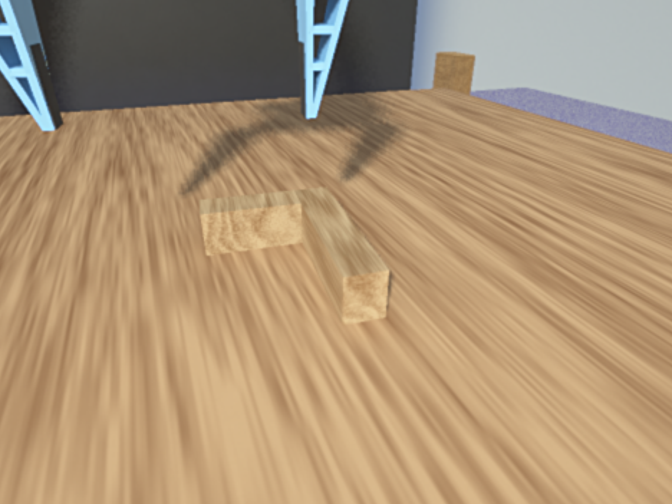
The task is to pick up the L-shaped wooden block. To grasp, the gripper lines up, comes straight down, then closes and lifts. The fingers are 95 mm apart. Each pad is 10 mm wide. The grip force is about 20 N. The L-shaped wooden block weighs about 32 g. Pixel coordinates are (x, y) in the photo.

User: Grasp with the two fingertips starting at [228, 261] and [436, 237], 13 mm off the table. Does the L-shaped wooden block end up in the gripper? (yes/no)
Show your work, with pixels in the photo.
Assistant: Way in: clear.
The fingers overlap it by 9 mm from their tips.
Width at the pads: 17 mm
Once gripped, the pads press on it head-on.
Weight: about 32 g
Center of mass: [302, 236], 23 mm horizontally from the middle of where it's gripped
The pads can hold that.
Answer: yes
